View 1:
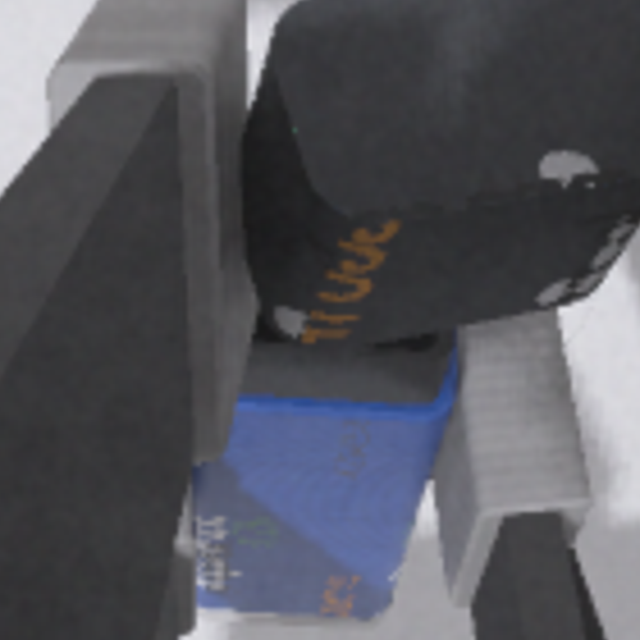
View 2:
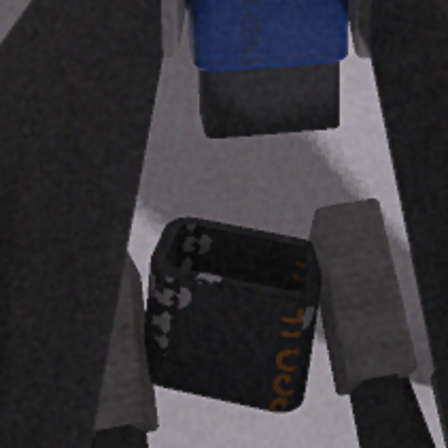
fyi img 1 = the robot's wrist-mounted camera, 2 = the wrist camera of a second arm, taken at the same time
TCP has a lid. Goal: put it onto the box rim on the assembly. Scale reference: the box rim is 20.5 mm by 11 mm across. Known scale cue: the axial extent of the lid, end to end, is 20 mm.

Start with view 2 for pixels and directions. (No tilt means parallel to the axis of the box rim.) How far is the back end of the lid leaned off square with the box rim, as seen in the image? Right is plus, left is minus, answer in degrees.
-7°
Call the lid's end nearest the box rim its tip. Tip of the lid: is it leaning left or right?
Right.
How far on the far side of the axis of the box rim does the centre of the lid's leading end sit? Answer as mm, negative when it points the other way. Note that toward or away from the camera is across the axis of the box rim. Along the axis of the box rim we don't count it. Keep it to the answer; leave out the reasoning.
-4.1
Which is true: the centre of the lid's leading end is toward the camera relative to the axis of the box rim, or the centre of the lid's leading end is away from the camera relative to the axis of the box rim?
toward
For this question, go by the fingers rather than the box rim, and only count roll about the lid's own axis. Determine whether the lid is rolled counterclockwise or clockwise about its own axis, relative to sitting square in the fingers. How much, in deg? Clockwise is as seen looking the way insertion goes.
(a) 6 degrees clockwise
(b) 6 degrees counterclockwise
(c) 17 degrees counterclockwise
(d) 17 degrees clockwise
c
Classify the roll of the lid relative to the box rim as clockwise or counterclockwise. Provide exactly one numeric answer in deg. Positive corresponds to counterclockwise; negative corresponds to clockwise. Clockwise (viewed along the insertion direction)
18
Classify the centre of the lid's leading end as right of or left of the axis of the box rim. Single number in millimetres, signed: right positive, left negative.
-5.0
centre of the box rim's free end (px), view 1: (328, 289)
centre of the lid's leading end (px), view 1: (419, 225)
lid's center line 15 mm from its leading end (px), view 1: (467, 121)
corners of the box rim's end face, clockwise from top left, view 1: (205, 218), (457, 235), (454, 361), (195, 345)
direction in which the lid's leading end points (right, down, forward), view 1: [-0.20, 0.46, 0.87]
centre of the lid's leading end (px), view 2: (239, 256)
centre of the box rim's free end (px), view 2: (268, 118)
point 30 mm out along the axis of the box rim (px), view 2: (271, 291)
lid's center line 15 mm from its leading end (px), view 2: (229, 337)
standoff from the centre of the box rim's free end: 21.0 mm
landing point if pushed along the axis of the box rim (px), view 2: (235, 130)
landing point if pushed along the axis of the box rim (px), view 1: (395, 332)
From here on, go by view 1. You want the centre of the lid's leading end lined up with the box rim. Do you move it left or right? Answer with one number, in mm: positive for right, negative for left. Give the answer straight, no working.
-5.9
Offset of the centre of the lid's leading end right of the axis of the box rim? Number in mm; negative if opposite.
5.9
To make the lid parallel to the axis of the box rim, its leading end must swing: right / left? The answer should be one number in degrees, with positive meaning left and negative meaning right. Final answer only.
-6
